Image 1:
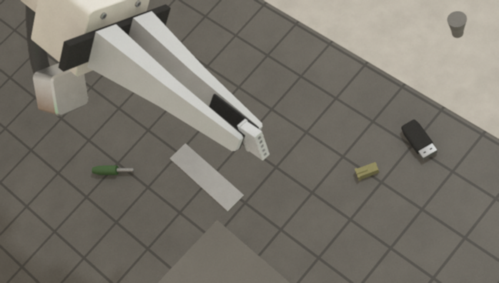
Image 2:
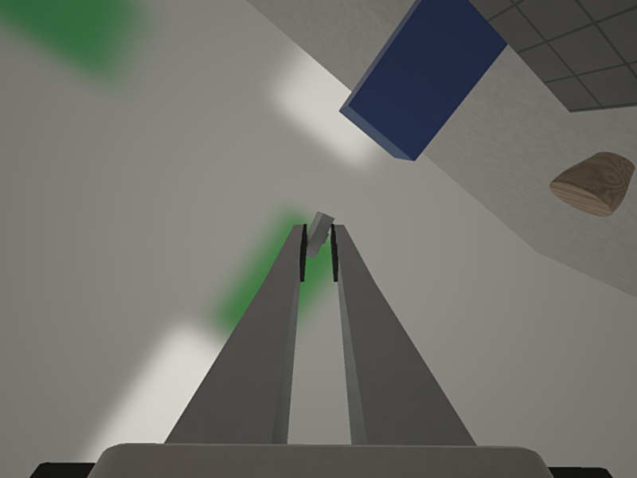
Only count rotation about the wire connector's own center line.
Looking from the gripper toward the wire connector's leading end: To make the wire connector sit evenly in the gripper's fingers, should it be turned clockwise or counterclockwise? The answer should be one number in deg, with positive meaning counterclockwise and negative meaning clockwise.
+27

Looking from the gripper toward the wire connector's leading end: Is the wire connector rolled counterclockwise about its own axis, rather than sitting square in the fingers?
No
